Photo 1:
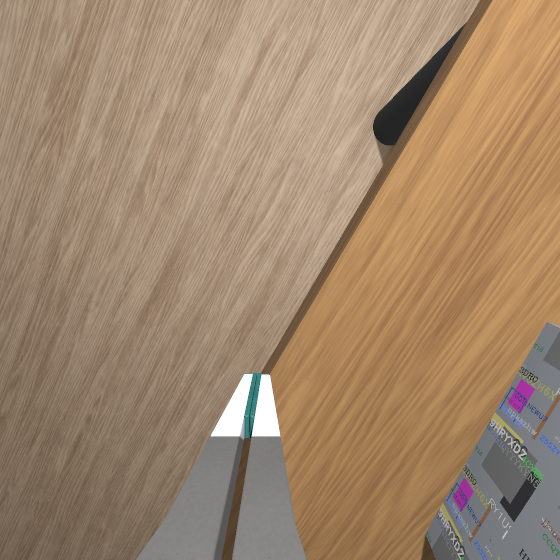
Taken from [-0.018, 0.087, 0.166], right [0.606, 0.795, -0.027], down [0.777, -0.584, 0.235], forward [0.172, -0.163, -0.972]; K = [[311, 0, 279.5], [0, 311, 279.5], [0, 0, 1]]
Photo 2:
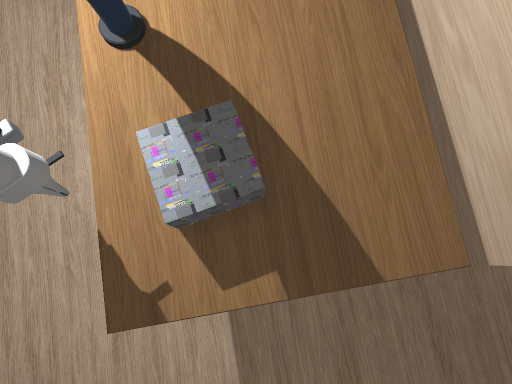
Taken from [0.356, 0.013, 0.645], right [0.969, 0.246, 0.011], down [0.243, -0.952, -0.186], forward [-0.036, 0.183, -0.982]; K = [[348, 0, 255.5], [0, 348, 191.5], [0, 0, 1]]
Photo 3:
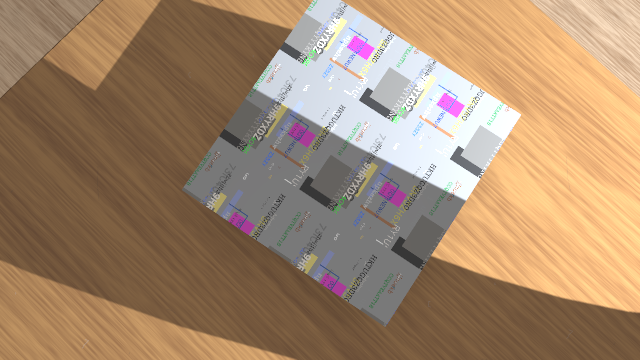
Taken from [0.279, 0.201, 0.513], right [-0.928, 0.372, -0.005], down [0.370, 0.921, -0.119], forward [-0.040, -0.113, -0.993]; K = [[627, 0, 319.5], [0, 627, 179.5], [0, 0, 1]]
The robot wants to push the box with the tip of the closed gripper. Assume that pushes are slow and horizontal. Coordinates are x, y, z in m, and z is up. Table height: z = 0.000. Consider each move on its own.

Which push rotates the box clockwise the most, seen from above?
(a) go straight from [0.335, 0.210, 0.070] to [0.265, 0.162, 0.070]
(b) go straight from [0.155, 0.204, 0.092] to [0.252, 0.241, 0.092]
(b)

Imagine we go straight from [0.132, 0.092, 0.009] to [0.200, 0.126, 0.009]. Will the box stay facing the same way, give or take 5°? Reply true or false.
true

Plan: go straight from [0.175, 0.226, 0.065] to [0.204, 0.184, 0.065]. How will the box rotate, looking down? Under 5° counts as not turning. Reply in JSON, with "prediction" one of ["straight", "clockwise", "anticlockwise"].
{"prediction": "straight"}

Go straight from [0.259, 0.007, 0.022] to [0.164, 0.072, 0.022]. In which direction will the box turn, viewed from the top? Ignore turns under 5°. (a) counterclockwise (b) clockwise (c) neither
b
